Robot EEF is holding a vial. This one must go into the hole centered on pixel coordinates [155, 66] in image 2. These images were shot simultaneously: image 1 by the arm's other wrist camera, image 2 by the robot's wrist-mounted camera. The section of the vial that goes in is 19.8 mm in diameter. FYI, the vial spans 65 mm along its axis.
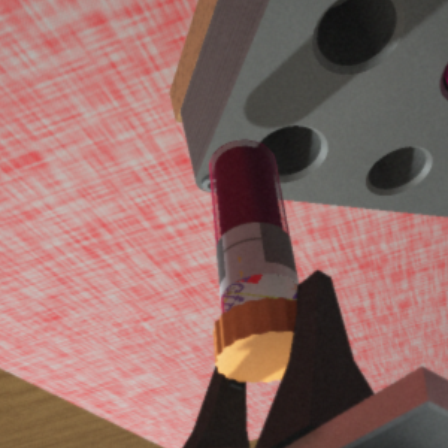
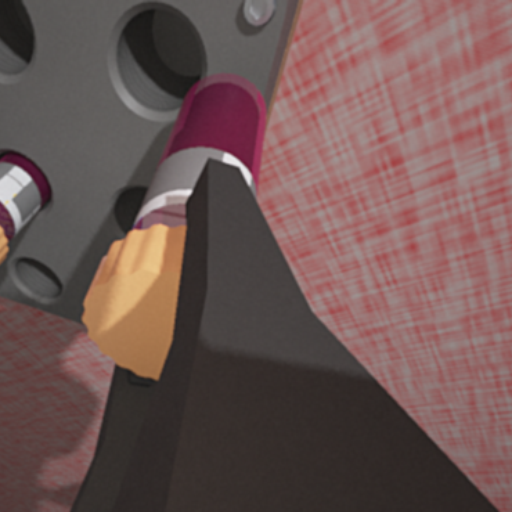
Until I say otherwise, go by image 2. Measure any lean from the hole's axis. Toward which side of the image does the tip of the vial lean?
Left

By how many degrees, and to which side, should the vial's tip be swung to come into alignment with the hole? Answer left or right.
7 degrees, right

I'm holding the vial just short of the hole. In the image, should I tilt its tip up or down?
Down

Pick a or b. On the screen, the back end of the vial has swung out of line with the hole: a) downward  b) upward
a

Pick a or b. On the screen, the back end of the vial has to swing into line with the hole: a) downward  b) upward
b

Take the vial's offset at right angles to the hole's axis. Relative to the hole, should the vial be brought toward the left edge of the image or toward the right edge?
It should be brought toward the left edge.

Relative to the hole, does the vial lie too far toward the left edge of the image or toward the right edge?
It lies too far toward the right edge.

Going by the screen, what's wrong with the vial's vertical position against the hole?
It's low

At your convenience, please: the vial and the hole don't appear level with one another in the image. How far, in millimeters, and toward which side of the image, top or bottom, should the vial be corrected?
Toward the top, 5 mm
